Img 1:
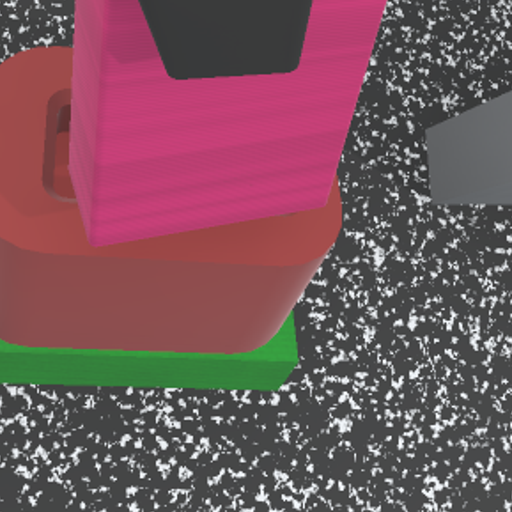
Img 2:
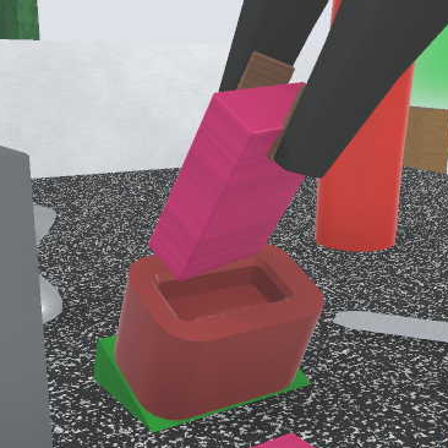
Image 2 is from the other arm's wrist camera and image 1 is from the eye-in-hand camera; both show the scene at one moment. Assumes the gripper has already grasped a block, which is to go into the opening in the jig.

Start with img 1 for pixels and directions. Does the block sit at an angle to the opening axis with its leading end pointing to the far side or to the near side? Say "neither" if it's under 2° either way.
near side

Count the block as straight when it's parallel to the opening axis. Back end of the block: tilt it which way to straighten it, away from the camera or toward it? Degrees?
Toward the camera, 8.0°

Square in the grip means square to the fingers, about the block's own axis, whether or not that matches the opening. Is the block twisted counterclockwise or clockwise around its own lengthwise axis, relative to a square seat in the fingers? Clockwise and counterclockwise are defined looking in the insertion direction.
counterclockwise

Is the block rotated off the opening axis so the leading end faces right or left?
right

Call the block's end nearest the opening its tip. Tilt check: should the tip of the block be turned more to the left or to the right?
left

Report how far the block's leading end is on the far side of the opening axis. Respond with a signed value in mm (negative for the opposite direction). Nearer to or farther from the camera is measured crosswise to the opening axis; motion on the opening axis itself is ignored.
-10

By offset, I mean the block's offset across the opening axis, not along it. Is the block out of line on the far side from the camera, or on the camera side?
On the camera side, 10 mm.

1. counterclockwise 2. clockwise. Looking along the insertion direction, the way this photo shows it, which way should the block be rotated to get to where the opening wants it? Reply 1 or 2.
2

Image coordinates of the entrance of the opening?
x=175, y=151

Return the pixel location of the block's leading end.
x=197, y=187

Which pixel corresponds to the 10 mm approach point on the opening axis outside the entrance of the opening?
x=187, y=116

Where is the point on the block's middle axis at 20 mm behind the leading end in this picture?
x=213, y=93

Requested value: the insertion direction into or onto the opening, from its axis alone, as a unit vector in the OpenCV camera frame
[-0.22, 0.64, 0.74]

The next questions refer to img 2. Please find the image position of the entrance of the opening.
x=224, y=286

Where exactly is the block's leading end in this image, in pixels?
x=206, y=248

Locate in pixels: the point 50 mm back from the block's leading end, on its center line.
x=270, y=124

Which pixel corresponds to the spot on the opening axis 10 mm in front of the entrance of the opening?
x=231, y=262

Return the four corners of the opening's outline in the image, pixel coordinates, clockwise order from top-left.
x=155, y=278, x=259, y=260, x=289, y=294, x=182, y=317

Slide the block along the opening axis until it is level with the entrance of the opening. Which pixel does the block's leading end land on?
x=202, y=265

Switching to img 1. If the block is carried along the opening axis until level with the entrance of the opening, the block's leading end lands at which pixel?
x=188, y=210

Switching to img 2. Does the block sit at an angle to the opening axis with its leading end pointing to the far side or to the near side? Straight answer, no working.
far side
